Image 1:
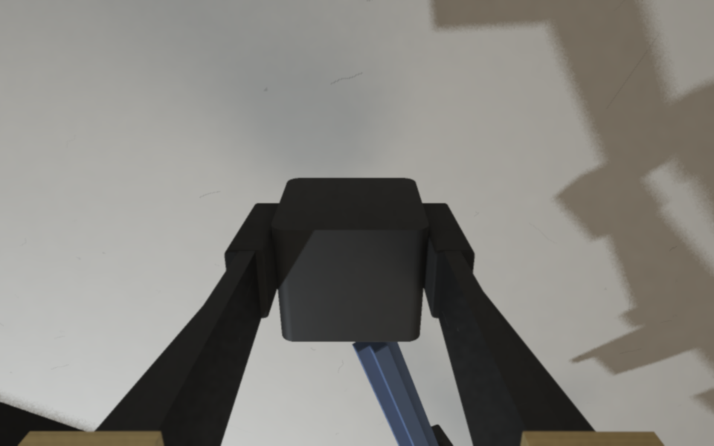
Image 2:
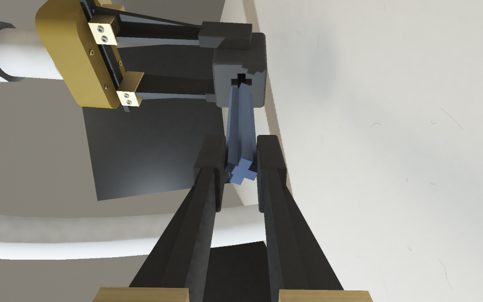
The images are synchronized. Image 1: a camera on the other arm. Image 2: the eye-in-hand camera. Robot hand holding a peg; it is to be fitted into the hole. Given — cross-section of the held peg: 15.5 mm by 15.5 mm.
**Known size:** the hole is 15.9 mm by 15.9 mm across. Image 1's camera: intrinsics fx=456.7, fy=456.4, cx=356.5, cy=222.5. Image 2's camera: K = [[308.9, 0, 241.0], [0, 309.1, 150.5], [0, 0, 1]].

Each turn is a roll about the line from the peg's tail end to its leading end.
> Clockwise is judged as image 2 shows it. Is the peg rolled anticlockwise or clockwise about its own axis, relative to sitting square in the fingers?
Clockwise
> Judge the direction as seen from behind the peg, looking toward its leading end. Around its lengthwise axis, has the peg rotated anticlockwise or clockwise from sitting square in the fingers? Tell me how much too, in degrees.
Clockwise, 22.5 degrees
